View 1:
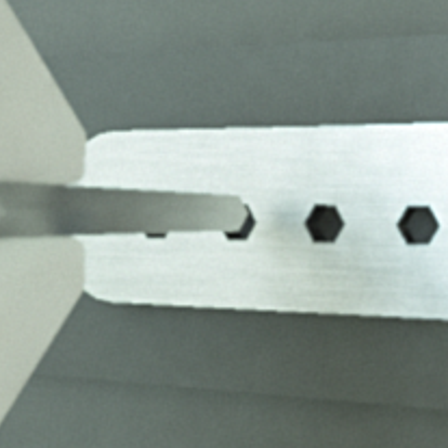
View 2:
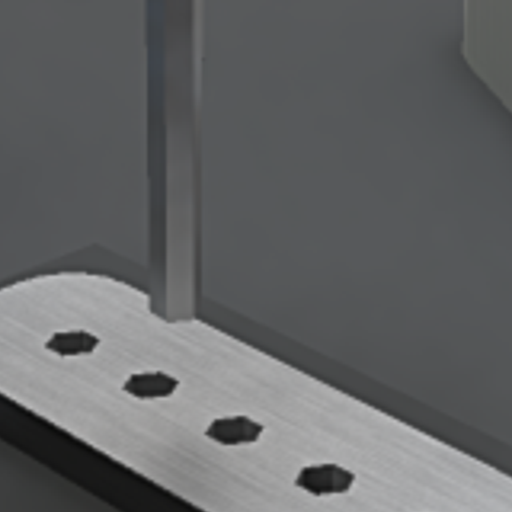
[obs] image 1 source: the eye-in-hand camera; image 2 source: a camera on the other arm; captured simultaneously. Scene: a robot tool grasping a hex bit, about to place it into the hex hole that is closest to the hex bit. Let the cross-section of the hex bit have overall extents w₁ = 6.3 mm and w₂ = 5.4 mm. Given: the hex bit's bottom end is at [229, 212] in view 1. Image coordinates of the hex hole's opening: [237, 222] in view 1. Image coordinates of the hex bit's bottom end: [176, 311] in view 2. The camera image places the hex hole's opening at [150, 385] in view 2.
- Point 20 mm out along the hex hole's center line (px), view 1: [180, 219]
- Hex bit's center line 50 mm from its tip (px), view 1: [58, 210]
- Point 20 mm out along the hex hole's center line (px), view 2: [145, 235]
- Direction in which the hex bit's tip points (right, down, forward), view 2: [-0.03, 0.88, 0.48]
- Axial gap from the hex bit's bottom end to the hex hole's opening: 11 mm
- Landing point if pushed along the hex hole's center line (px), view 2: [178, 392]
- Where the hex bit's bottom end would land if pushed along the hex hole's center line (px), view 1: [257, 214]
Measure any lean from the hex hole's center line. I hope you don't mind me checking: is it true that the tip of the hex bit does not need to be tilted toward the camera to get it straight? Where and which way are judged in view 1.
No
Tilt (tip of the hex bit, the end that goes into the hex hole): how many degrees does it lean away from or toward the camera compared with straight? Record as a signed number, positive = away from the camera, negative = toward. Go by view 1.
3°
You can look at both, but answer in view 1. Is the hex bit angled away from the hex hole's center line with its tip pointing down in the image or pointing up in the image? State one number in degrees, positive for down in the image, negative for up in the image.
-1
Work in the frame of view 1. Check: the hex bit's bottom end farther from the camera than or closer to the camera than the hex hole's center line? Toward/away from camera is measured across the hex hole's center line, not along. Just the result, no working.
Closer
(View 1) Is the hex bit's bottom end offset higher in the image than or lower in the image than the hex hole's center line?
Higher
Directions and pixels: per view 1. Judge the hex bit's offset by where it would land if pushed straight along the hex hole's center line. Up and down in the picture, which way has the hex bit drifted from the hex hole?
Up
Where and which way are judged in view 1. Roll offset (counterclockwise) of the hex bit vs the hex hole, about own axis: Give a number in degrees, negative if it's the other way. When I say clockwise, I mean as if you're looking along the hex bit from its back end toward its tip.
0
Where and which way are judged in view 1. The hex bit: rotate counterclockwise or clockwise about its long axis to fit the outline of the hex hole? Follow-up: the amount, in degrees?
0°
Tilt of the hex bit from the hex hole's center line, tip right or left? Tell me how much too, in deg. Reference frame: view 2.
Left, 1°
